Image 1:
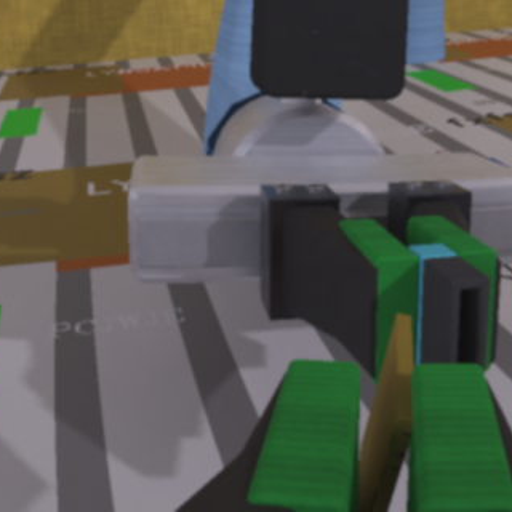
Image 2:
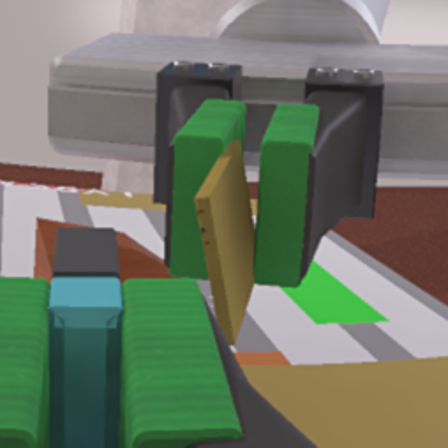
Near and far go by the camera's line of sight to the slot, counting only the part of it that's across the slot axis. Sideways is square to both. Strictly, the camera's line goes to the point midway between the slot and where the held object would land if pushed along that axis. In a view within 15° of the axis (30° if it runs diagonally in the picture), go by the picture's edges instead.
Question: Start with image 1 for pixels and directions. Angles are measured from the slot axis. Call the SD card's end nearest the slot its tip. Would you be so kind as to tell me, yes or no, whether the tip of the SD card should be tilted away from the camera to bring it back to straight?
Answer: No
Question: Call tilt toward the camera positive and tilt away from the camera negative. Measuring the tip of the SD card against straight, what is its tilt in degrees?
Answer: -11°
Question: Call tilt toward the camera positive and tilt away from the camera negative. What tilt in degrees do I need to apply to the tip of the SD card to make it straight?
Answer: +11°
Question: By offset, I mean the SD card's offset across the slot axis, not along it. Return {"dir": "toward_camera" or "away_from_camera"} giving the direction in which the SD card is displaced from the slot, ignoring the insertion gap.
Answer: {"dir": "toward_camera"}
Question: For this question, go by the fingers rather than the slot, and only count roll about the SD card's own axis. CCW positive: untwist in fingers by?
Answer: +12°
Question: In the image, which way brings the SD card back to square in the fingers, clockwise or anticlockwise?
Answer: anticlockwise
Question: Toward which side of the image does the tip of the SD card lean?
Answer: Right
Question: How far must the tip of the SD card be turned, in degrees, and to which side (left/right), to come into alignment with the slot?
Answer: 14 degrees, left
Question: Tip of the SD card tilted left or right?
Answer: Right
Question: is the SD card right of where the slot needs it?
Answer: no
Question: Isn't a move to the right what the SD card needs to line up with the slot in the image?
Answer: Yes
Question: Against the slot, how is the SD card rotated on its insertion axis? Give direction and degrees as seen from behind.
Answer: Clockwise 12°
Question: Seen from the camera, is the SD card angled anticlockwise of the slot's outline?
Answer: No
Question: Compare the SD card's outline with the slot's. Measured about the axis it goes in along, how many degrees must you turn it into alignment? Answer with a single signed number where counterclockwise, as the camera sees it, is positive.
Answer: +12 degrees
